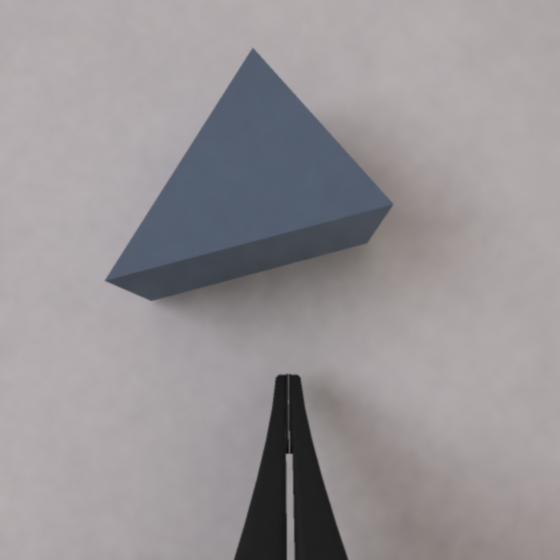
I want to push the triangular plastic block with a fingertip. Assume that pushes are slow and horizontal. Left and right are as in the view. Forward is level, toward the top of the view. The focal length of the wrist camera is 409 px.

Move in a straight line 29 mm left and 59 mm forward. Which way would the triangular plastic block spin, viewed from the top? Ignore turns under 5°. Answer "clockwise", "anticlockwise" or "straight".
clockwise

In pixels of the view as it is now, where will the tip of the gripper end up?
(211, 221)

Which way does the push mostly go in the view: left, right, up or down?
up

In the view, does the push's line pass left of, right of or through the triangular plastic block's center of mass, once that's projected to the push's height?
Left of it

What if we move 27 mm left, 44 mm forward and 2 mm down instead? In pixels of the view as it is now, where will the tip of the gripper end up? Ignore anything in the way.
(218, 261)
